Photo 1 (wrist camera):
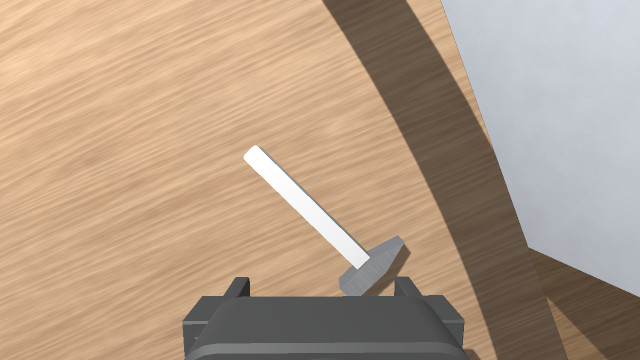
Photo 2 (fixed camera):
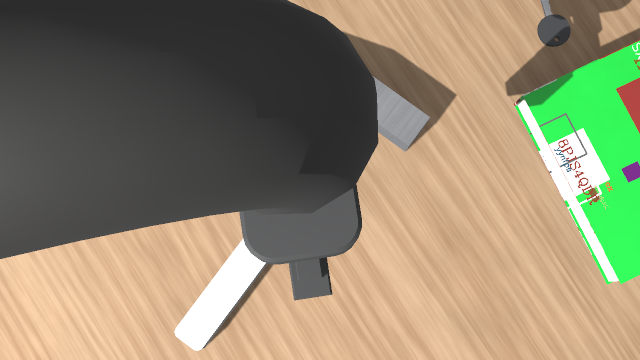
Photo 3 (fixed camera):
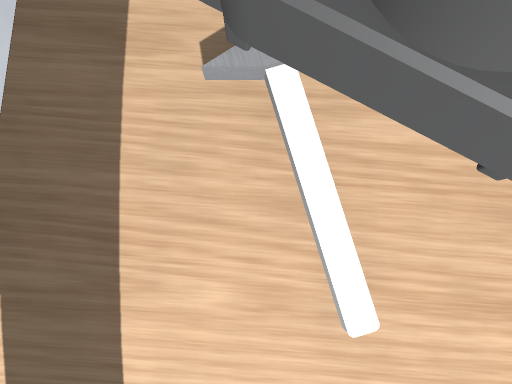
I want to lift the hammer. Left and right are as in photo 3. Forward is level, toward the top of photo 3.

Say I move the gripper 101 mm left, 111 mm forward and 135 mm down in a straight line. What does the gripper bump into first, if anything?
Nothing
